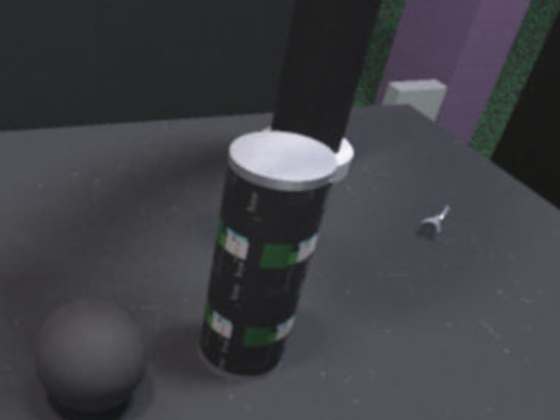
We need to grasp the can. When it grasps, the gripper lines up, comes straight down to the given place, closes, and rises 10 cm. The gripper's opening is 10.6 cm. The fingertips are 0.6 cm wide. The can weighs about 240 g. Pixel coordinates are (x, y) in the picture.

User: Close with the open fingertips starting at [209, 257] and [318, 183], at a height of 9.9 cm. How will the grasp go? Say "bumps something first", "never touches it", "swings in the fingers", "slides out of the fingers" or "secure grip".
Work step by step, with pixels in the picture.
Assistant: Way in: clear.
The fingers overlap it by 3.5 cm from their tips.
Width at the pads: 5.2 cm
Once gripped, the pads press on it head-on.
Weight: about 240 g
Center of mass: [258, 266], 0.1 cm horizontally from the middle of where it's gripped
The pads can hold that.
Answer: secure grip
